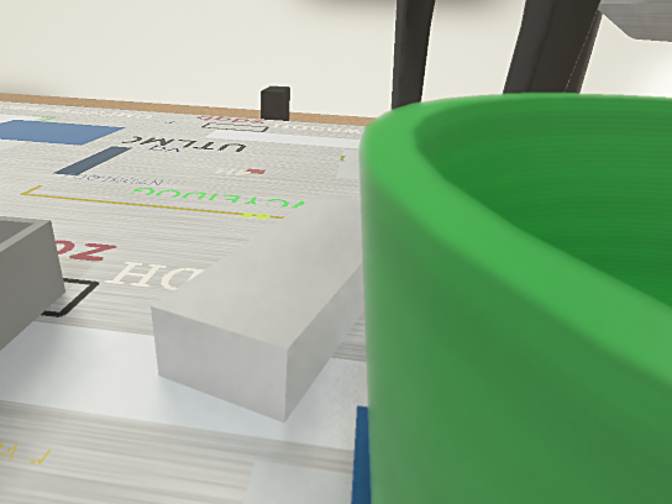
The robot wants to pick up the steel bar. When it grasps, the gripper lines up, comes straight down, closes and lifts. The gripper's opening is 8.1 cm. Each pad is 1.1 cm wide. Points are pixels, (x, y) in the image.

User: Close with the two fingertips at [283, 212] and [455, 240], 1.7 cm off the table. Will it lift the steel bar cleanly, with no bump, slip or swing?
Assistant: No
